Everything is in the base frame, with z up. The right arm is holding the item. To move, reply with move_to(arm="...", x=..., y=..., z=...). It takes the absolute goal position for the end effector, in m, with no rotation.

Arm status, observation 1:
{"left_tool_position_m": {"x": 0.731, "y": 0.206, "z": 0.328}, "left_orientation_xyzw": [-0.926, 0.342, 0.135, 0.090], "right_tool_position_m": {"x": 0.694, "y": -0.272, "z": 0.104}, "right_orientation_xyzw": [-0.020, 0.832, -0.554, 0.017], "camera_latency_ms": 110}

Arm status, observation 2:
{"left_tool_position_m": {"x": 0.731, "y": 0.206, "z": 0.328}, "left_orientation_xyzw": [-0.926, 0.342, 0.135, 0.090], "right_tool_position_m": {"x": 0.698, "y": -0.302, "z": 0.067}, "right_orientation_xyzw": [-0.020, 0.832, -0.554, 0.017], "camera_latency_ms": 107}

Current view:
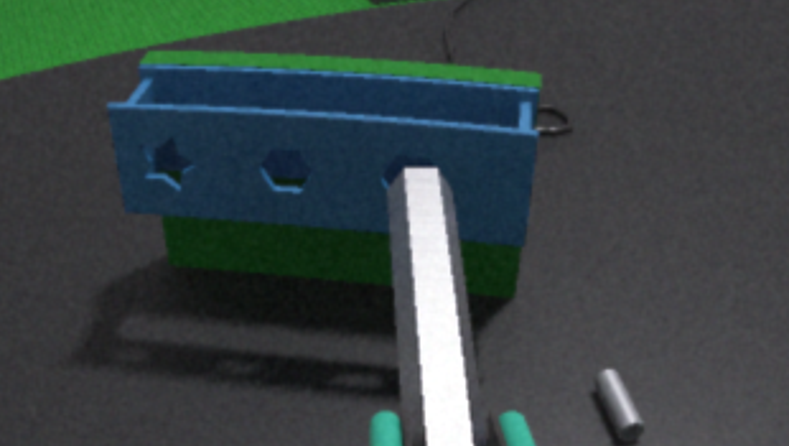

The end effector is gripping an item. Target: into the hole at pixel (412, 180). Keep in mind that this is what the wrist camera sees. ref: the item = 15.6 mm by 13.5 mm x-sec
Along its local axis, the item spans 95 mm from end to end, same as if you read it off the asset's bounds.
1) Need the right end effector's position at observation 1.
{"x": 0.694, "y": -0.272, "z": 0.104}
